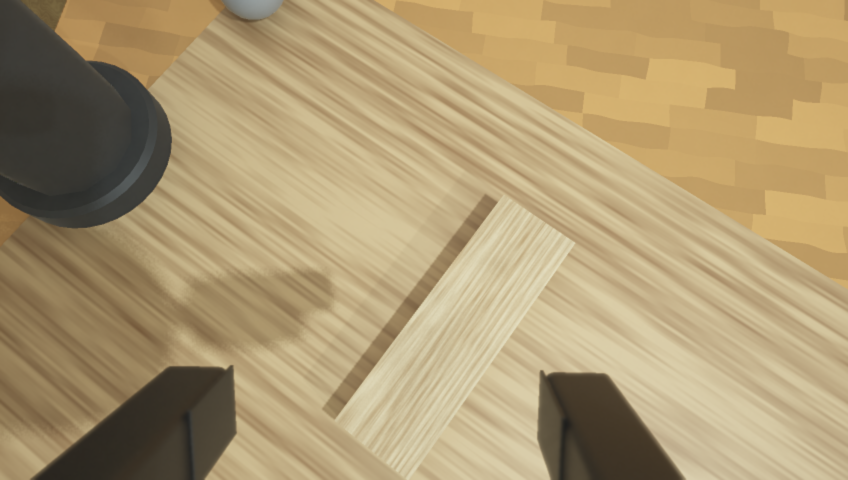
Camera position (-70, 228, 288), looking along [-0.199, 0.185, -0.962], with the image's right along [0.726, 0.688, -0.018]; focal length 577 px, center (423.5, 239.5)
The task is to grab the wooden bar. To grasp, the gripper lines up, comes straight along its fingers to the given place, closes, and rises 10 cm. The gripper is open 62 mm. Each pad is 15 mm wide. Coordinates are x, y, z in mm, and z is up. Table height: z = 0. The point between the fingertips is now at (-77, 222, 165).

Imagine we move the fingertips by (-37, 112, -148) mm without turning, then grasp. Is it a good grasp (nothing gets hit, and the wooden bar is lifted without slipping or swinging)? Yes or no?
No

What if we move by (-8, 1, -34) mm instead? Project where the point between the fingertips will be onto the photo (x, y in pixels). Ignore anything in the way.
(377, 379)

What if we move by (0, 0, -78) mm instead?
(405, 402)

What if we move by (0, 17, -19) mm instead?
(441, 349)

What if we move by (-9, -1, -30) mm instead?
(366, 379)

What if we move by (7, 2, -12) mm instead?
(419, 420)

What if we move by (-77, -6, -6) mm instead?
(139, 192)
